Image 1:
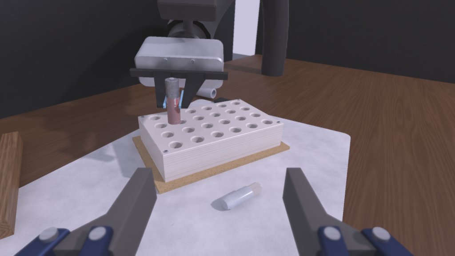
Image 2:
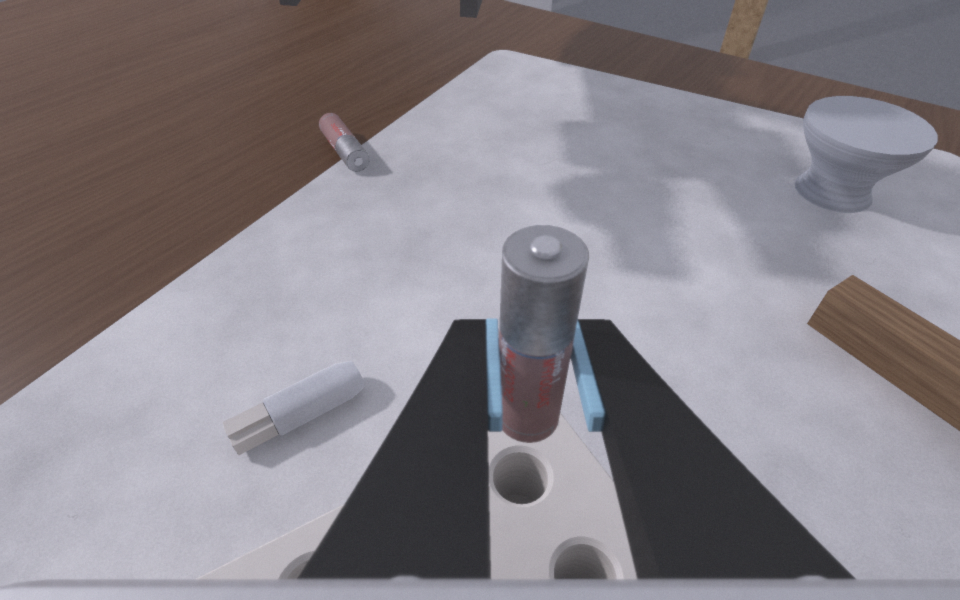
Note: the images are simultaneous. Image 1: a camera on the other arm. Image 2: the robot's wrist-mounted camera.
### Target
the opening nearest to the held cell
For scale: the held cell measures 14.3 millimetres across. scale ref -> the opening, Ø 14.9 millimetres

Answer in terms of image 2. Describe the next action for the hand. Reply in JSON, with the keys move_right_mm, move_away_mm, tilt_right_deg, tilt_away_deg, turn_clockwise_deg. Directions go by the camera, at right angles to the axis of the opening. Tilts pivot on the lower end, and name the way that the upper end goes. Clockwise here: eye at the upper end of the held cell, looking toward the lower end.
{"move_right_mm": 0.0, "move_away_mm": 0.3, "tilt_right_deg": 0, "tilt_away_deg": 0, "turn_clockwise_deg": 0}
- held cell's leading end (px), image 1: (174, 122)
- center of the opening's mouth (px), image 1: (175, 144)
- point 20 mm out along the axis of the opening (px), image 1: (174, 129)
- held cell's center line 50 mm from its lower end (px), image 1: (171, 79)
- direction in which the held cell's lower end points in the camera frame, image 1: [-0.05, 0.89, 0.45]
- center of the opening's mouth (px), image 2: (520, 475)
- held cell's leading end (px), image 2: (527, 415)
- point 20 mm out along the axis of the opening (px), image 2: (525, 436)
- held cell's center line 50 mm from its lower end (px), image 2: (545, 250)
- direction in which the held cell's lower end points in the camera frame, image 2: [0.00, 0.69, 0.72]
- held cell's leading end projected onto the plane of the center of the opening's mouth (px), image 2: (520, 475)
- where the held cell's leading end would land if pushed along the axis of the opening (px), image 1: (175, 144)
